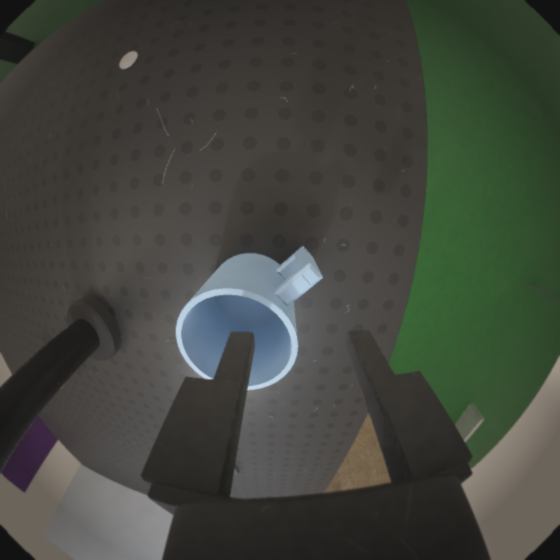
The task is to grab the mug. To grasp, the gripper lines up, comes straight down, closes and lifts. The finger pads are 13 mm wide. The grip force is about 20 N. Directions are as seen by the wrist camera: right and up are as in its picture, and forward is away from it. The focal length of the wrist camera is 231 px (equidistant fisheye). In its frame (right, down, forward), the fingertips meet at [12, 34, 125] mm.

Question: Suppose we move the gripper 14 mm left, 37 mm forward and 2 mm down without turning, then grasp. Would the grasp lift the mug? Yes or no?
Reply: Yes
